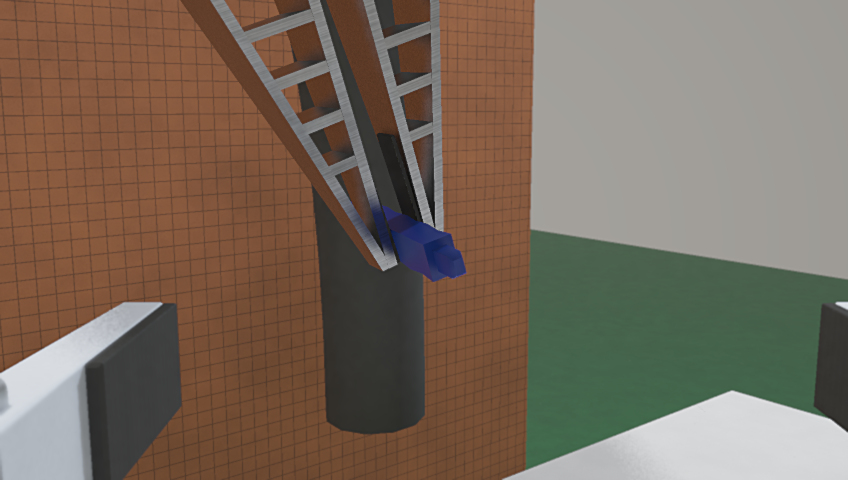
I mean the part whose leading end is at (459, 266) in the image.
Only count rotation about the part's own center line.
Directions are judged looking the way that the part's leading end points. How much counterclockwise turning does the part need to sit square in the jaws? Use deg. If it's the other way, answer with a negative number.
-3
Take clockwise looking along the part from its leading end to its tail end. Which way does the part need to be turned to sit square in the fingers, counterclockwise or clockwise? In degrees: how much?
counterclockwise, 3°
